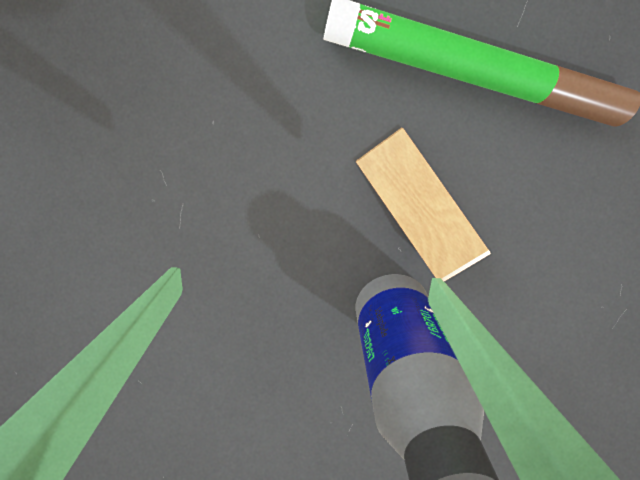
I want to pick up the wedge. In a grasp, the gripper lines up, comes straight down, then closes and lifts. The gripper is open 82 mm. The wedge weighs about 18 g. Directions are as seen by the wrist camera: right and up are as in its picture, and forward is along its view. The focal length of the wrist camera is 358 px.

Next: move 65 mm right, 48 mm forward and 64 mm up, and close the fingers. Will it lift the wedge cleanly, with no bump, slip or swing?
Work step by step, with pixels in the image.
Open fingertips: (364, 128) and (539, 137)
Their height above the table: 10 mm
Way in: clear.
Between the pads: nothing. They close 4 mm short of it.
Answer: No.
